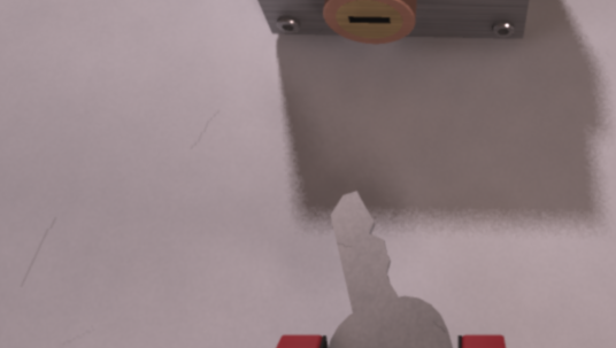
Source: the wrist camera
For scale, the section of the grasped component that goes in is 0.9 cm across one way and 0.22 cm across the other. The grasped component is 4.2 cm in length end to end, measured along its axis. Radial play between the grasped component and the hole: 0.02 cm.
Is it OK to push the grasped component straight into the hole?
No. Swing the grasped component's tail end 19 degrees left, pivoting on its tip. Shift the grasped component 0.0012 m to the near side. Then guide it straight in.

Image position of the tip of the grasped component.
(350, 194)

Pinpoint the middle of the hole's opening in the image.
(369, 19)

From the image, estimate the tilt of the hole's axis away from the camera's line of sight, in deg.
55 degrees

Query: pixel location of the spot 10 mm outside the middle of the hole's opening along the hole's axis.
(365, 57)

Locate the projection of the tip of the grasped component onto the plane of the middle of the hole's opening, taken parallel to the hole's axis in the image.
(370, 22)

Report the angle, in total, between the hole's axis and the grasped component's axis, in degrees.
19 degrees
